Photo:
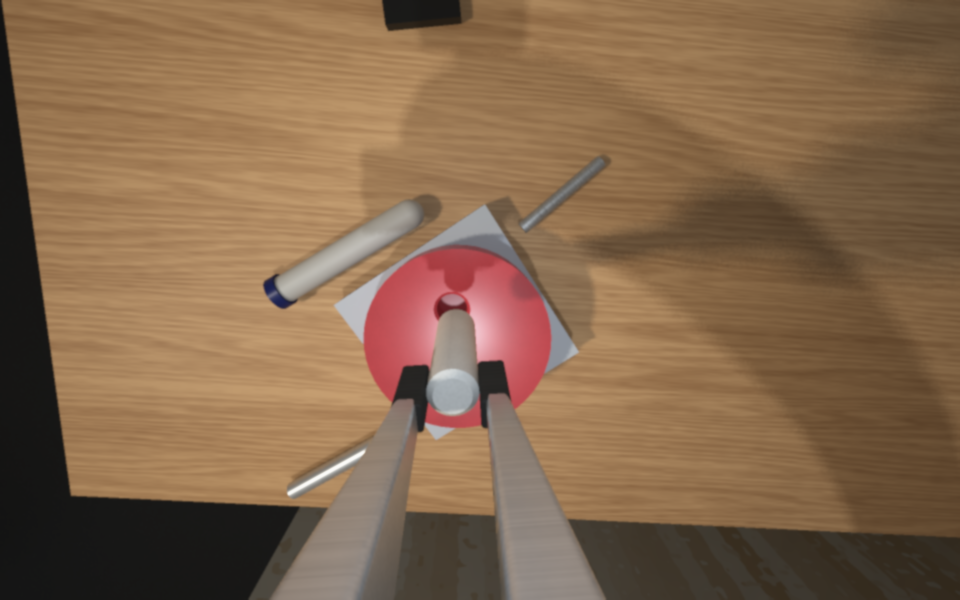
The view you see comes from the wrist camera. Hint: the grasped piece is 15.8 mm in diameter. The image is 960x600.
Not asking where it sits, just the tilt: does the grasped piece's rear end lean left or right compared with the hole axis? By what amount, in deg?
0°
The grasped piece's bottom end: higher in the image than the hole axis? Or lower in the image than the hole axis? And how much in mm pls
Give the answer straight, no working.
higher, 3.5 mm
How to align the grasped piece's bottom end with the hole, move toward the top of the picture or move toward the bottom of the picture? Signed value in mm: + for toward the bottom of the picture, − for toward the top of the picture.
+3.5
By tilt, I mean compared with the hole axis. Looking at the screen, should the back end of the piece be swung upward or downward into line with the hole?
upward
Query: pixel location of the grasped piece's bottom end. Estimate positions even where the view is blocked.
x=456, y=325
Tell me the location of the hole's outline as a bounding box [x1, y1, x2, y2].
[436, 294, 467, 324]
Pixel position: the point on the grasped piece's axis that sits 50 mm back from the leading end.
x=453, y=386
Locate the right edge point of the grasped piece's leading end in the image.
x=470, y=325
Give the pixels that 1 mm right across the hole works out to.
1.9
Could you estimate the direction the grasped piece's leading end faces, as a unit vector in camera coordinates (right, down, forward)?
[-0.04, -0.29, 0.96]
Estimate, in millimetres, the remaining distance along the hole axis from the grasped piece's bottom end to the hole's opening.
Unclear from nearly end-on: probably 32 to 54 mm. A look from the side would settle it.
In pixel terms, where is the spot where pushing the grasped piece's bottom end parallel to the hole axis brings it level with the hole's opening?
x=458, y=303
